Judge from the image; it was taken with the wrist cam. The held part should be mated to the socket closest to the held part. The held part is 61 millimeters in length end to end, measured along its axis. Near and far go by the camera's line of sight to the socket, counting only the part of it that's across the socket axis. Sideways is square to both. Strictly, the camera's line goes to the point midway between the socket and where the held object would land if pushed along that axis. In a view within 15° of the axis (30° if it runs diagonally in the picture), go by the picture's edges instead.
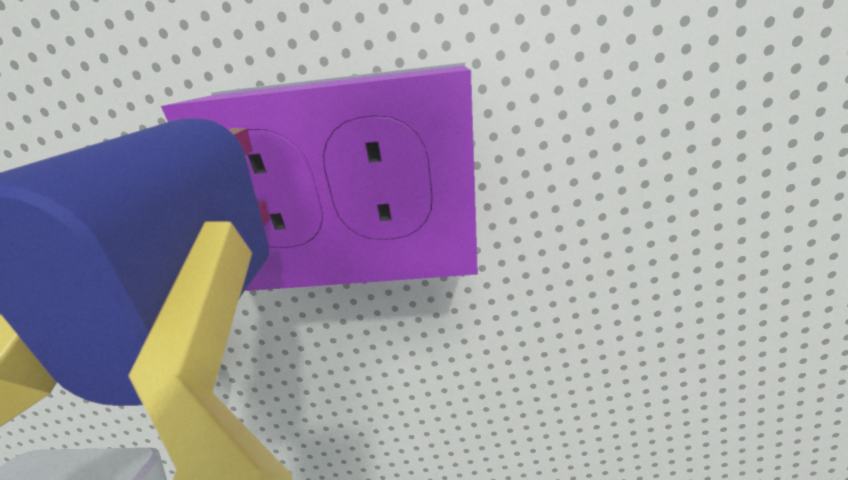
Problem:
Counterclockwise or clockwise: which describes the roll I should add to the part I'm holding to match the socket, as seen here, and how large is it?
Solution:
Counterclockwise, 6.4°.

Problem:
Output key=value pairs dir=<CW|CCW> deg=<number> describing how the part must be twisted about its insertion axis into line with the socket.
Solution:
dir=CCW deg=6.4

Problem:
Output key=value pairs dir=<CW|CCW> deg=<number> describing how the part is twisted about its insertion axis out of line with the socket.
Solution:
dir=CW deg=6.4

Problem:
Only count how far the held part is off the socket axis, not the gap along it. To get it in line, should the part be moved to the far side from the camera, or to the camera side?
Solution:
To the far side from the camera, 11 mm.

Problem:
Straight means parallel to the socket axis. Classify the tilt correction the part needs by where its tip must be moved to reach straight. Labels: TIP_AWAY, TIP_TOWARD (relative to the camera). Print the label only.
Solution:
TIP_TOWARD

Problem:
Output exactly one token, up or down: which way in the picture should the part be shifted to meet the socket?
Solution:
down

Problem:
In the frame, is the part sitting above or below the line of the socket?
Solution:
Above

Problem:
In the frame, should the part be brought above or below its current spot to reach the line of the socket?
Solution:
Below
